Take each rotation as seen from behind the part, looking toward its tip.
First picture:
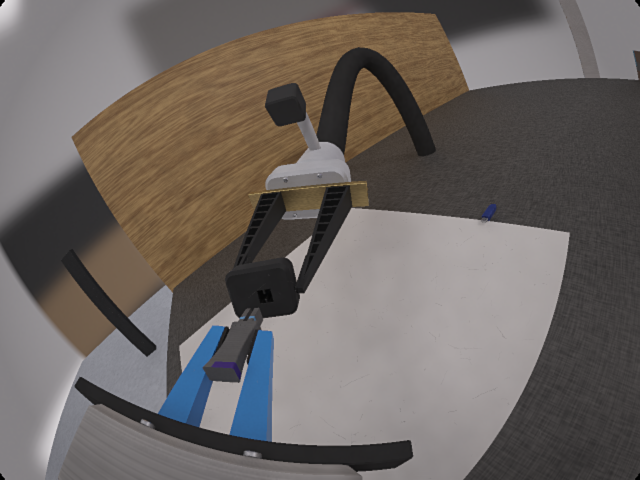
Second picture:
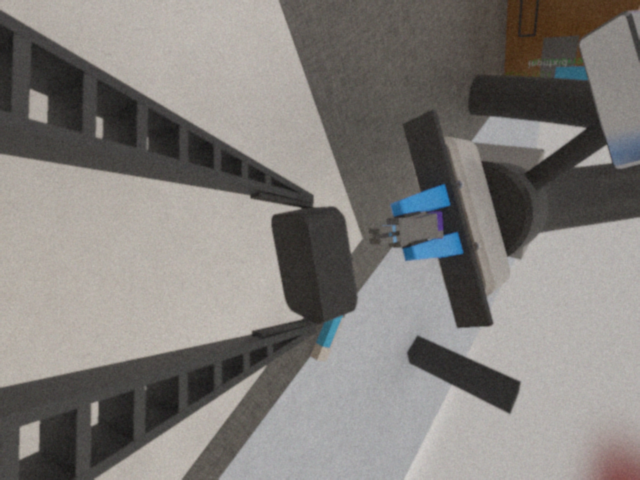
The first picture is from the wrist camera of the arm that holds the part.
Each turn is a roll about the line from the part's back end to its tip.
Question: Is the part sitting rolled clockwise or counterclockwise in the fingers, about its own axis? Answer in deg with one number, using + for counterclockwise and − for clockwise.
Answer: +12
